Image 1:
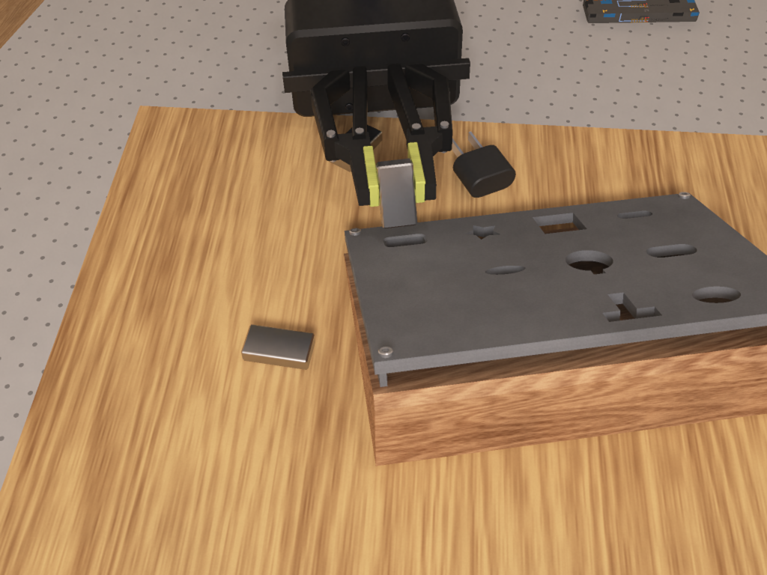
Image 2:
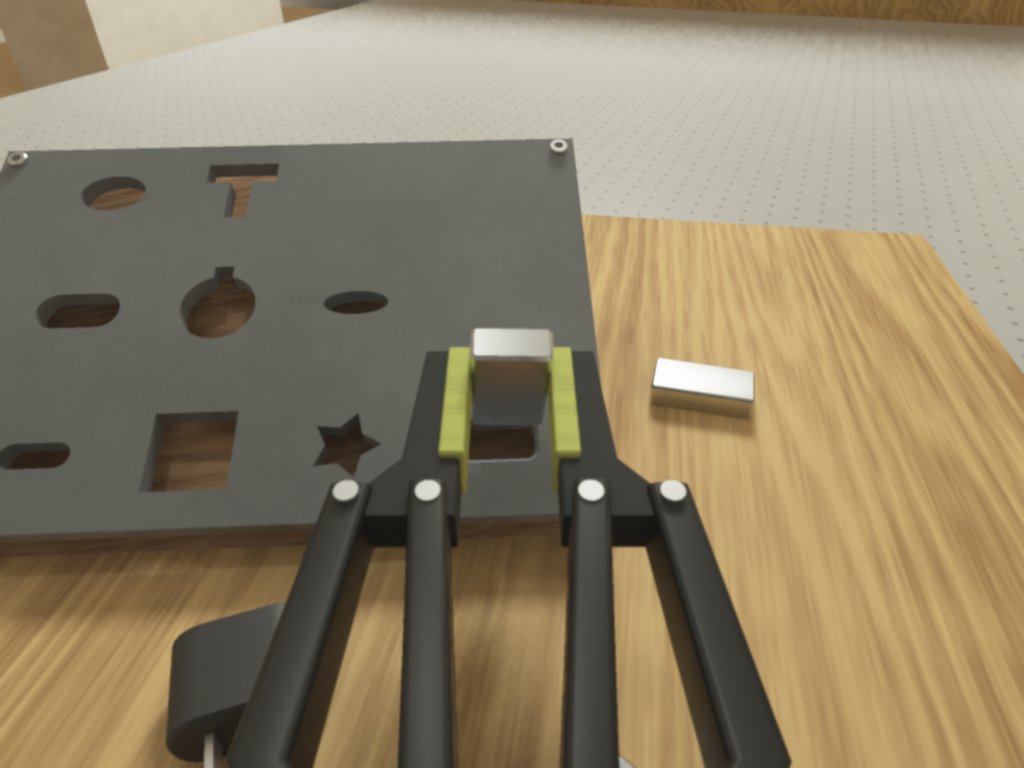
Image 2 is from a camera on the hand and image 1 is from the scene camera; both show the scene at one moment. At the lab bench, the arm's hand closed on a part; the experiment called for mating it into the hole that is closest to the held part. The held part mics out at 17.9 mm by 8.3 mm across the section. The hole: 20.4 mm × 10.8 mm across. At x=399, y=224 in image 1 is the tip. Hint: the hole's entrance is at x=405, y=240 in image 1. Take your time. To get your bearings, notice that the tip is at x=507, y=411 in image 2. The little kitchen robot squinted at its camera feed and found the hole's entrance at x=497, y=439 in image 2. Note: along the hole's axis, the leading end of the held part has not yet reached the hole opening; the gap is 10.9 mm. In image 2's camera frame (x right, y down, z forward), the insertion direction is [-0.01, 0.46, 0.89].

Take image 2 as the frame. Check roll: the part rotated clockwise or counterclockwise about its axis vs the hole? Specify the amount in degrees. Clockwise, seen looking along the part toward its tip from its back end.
clockwise, 2 degrees
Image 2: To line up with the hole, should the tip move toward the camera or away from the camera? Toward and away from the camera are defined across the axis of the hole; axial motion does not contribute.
toward
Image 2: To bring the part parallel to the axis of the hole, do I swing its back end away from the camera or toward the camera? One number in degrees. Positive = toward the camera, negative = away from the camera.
+2
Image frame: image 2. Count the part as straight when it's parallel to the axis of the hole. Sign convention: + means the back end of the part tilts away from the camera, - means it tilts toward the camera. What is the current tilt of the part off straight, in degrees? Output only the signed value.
+2
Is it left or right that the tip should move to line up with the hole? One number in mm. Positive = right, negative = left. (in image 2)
-3
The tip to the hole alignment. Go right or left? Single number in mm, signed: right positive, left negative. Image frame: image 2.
-3
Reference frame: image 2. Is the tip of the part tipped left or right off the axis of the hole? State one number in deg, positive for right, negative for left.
-1
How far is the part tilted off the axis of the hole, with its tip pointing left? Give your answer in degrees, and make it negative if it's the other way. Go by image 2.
+1
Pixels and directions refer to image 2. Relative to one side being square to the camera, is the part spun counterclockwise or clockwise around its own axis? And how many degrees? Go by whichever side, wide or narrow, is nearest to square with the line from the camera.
counterclockwise, 3 degrees
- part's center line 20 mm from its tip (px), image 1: x=396, y=187
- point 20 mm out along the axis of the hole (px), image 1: x=403, y=204
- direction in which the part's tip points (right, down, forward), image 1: [0.09, 0.87, 0.49]
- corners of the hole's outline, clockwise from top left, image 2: x=459, y=422, x=534, y=420, x=536, y=456, x=460, y=459
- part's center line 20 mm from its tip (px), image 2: x=510, y=373
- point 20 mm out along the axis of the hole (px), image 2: x=496, y=407
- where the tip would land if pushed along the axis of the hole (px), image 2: x=507, y=428
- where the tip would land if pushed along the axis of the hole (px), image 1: x=400, y=243
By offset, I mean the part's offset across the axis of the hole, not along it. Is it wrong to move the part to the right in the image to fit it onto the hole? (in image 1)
No
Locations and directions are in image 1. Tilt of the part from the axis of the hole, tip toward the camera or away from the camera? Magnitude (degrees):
away, 2 degrees
